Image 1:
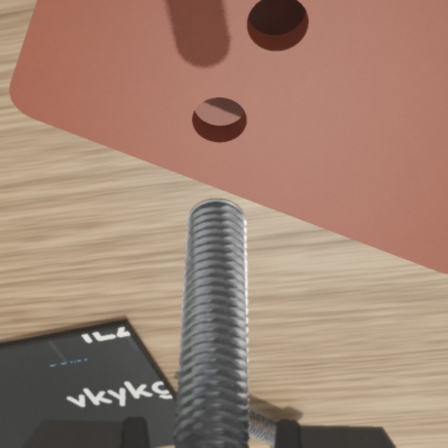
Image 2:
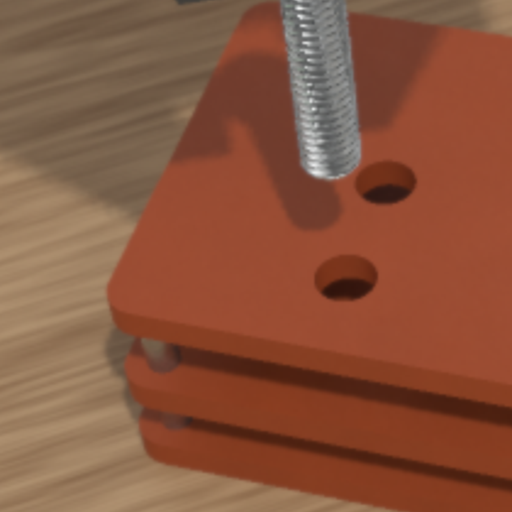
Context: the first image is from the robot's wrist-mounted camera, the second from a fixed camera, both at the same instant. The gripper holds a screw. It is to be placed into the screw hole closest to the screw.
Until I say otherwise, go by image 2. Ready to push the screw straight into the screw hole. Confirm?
Yes. It's lined up and straight, so slide it straight in.

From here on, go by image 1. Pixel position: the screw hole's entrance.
[219, 120]

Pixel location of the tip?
[216, 217]

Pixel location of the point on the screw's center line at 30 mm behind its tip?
[212, 416]

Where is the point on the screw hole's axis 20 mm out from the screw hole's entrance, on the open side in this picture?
[217, 206]

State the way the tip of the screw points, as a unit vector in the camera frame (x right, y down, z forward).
[0.02, -0.70, 0.71]

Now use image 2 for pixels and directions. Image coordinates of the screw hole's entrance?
[345, 277]

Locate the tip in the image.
[331, 159]

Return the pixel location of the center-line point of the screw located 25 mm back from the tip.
[314, 9]

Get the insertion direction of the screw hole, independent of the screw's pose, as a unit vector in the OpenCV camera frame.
[0.06, 0.62, 0.78]

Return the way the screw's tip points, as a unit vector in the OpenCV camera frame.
[0.05, 0.62, 0.79]

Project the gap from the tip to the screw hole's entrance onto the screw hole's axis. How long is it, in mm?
22.3 mm

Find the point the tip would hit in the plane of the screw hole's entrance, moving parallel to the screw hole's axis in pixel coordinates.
[345, 277]

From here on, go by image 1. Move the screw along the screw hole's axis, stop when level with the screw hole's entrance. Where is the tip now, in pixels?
[219, 120]
